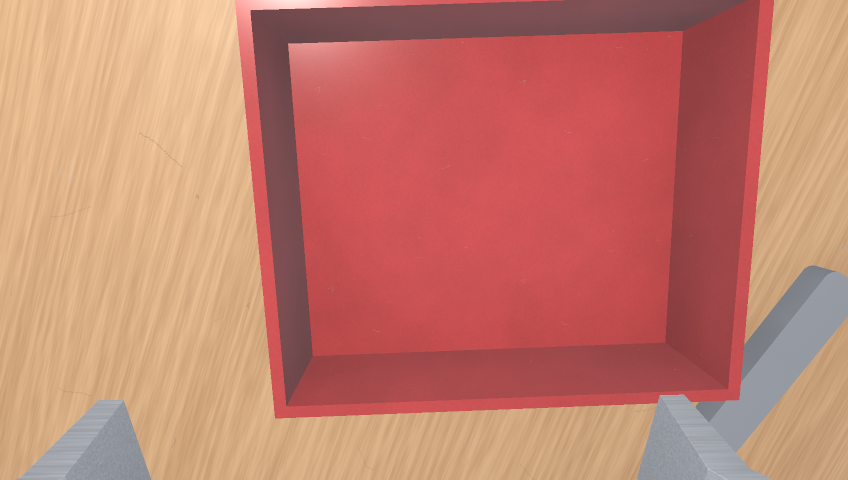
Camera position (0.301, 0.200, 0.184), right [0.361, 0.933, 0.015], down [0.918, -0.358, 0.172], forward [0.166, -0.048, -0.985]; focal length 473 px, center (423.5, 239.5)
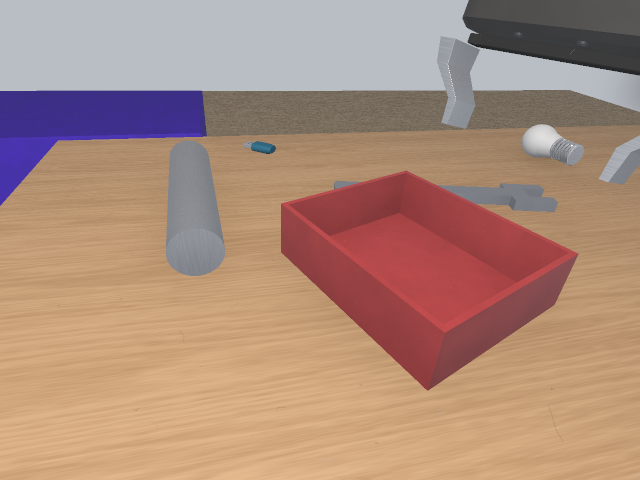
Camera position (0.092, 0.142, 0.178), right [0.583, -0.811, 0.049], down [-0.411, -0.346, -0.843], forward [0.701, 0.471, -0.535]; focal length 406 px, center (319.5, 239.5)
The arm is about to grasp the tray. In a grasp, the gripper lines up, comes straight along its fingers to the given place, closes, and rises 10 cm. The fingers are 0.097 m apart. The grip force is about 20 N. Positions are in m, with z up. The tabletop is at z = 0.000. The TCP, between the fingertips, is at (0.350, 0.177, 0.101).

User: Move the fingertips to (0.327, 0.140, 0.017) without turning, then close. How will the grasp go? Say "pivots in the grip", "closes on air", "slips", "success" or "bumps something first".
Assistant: success

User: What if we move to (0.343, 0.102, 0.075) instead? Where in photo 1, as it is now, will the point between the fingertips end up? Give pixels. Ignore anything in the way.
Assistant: (111, 461)

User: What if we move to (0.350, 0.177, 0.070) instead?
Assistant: (400, 369)
